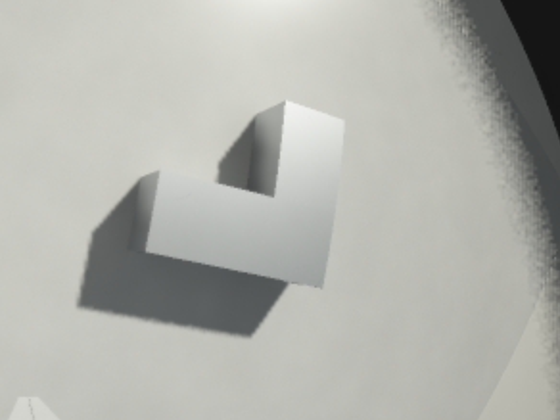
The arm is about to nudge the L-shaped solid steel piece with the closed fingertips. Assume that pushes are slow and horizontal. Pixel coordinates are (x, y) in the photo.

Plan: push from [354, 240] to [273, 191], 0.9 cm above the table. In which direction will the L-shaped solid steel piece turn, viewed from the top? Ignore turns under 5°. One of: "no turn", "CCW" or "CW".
CCW
